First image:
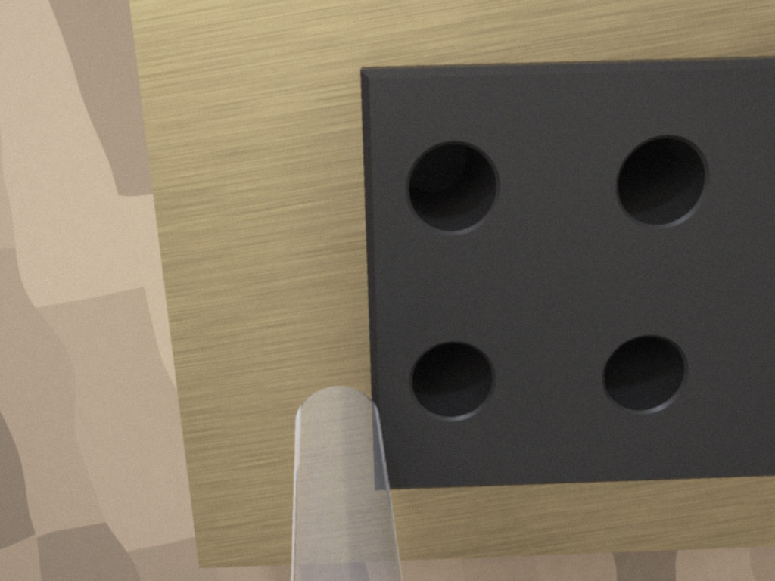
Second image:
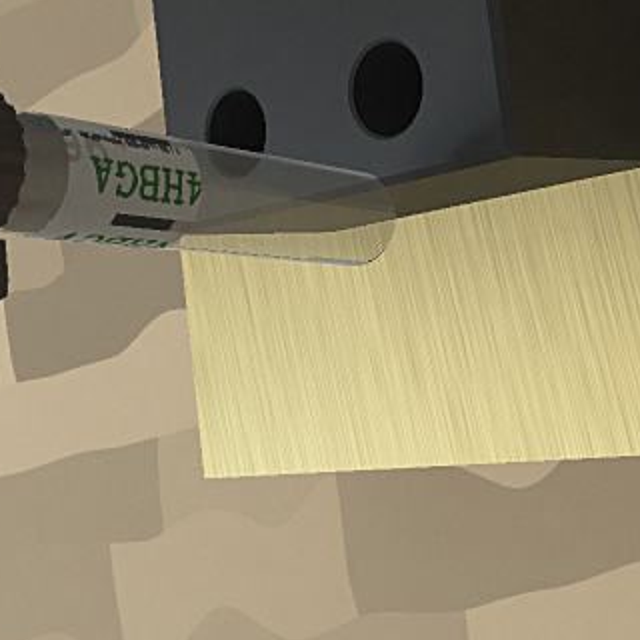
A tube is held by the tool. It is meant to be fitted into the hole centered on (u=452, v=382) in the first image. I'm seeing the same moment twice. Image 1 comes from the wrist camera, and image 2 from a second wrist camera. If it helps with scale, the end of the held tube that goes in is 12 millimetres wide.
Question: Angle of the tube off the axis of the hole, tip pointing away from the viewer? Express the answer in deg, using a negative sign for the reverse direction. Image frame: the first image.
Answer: -9
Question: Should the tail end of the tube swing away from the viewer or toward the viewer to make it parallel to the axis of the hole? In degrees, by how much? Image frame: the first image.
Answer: toward, 9 degrees
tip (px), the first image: [337, 417]
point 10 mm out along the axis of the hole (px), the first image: [460, 411]
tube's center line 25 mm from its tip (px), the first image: [344, 549]
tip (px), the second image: [360, 219]
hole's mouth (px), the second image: [384, 88]
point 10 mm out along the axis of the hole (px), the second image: [331, 84]
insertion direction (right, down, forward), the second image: [0.69, -0.01, 0.73]
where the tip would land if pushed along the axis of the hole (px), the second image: [405, 219]
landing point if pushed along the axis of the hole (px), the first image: [339, 391]
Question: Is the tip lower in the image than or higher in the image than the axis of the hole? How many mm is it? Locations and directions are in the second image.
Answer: lower, 17.0 mm
